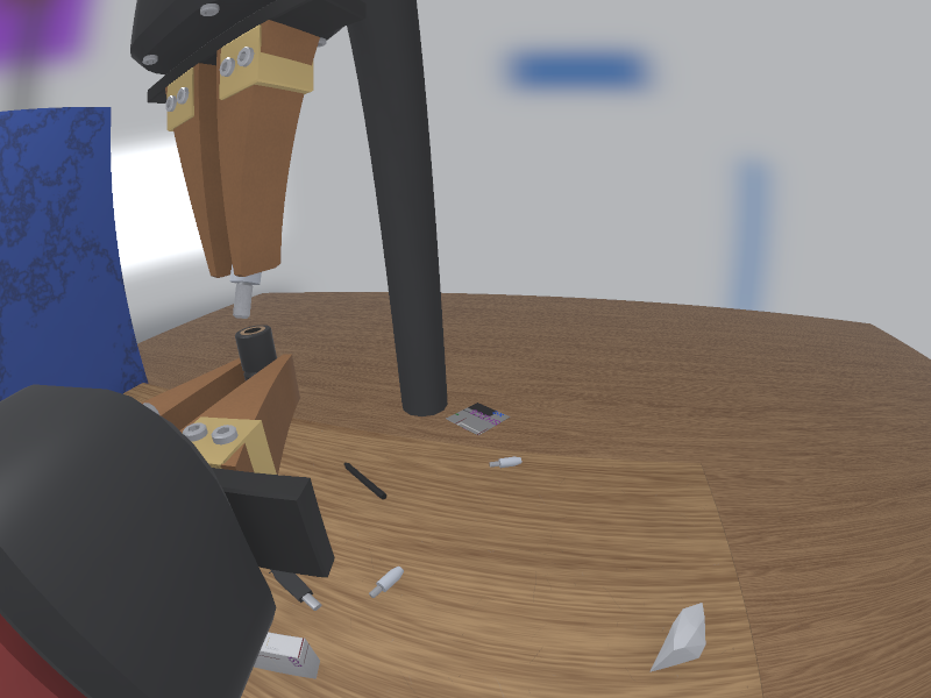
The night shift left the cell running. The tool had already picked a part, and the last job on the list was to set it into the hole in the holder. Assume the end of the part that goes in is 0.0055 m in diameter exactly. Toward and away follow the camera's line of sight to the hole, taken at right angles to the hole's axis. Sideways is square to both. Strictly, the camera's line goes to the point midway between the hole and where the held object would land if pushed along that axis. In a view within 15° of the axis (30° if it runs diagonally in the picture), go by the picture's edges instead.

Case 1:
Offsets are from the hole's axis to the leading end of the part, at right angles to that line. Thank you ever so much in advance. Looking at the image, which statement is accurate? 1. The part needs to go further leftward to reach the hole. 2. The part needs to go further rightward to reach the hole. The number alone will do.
2
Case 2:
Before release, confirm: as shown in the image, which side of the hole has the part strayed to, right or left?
Left
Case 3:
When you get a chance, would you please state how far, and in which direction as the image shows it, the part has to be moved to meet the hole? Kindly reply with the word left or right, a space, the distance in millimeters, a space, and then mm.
right 3.0 mm
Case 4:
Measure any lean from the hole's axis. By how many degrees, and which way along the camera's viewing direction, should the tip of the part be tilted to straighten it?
13° away from the camera
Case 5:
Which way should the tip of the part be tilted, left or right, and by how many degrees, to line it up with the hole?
Right, 17 degrees
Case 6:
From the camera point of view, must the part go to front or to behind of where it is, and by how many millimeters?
To behind, 2.8 mm
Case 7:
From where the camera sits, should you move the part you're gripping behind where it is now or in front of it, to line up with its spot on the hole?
Behind
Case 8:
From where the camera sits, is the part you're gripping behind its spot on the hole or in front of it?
In front
